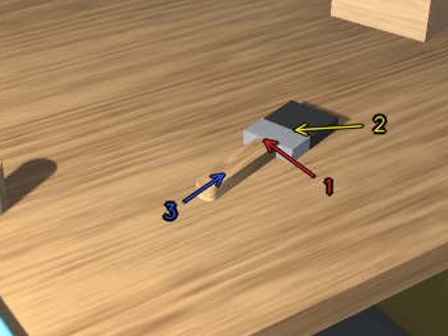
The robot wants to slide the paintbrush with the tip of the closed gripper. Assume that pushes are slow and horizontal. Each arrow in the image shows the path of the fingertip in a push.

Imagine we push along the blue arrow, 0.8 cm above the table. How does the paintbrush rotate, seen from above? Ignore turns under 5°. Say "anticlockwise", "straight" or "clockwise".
straight
